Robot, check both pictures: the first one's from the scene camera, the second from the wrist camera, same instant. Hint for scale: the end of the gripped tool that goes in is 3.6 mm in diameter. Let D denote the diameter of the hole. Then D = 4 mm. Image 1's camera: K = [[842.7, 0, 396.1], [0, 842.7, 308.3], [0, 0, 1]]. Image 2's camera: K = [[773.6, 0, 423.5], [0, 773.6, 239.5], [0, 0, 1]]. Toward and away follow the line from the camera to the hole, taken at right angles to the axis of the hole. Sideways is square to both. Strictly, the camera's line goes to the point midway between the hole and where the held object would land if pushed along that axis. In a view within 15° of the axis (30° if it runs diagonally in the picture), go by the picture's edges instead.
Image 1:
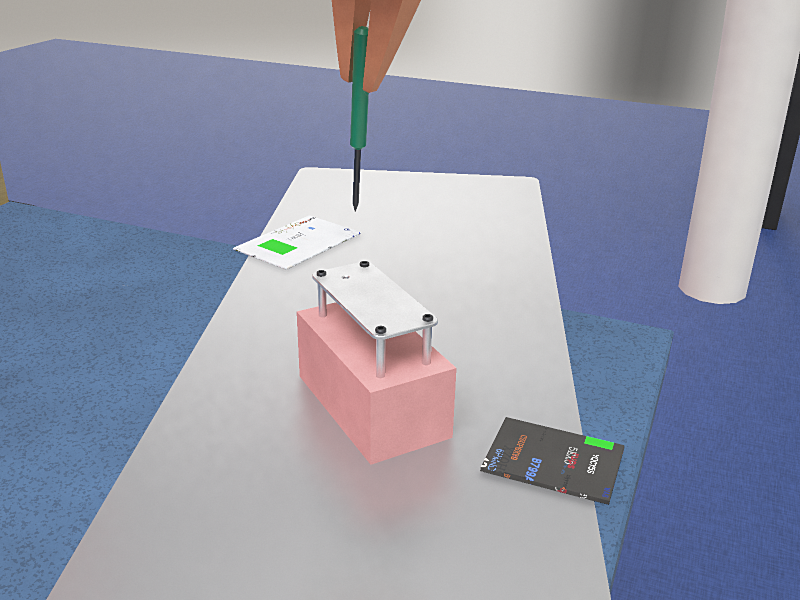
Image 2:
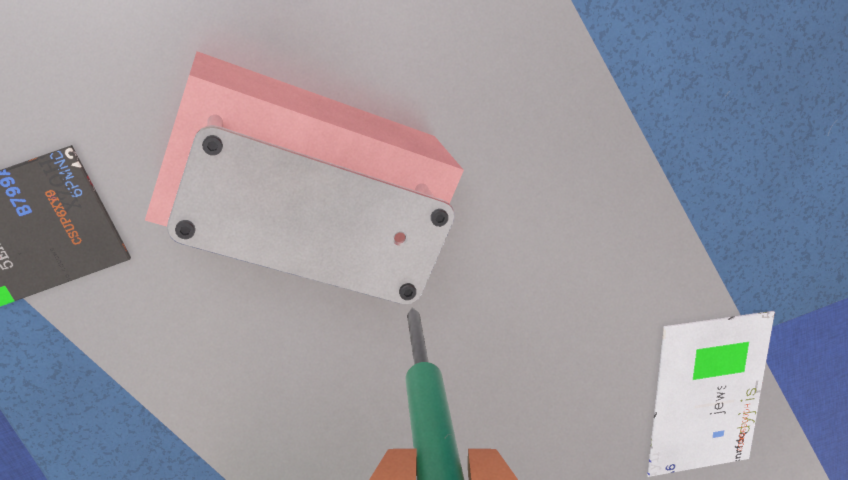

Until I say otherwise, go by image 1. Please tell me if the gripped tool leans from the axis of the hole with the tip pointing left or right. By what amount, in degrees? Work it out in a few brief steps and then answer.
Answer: Tip at [355, 211]
50 mm back along its center line: [358, 128]
If it were straight, that would be at [354, 123]
The difference has a component of 4.2 px right
At about 1.89 px/mm, that's 4.2 / 1.89 = 2.2 mm
Its back end leans asin(2.2 / 50) = 3° that way, so its tip points left
Answer: 3 deg left

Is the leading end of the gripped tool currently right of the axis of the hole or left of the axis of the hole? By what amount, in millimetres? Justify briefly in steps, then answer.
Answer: Tip at [355, 211], hole at [345, 277]
Gap along the axis ≈ 40.7 mm
Pushed straight in, it lands at [355, 276]
Its miss has a component of 10.3 px right
Scale that way ≈ 1.72 px/mm
Offset = 10.3 / 1.72 = 6.0 mm
Answer: 6.0 mm right

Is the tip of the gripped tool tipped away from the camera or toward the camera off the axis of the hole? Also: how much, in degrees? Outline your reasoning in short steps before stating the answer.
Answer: Tip at [355, 211]
50 mm back along its center line: [358, 128]
If it were straight, that would be at [354, 123]
The difference has a component of 4.0 px toward the camera
At about 0.53 px/mm, that's 4.0 / 0.53 = 7.5 mm
Its back end leans asin(7.5 / 50) = 9° that way, so its tip points away from the camera
Answer: 9 deg away
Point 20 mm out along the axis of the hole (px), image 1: [345, 245]
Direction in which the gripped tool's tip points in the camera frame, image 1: [-0.07, 0.80, 0.60]
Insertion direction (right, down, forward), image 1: [-0.01, 0.88, 0.47]
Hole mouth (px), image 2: [400, 238]
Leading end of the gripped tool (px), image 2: [412, 308]
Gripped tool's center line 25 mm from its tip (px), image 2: [418, 347]
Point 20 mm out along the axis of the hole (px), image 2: [412, 263]
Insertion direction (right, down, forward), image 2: [-0.21, -0.38, 0.90]
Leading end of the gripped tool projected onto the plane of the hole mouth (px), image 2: [387, 251]

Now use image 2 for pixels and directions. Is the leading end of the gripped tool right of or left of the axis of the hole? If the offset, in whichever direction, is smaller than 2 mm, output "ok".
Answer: Left

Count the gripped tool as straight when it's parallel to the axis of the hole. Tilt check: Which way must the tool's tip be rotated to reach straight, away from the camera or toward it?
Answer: The tip must be rotated 7° toward the camera.
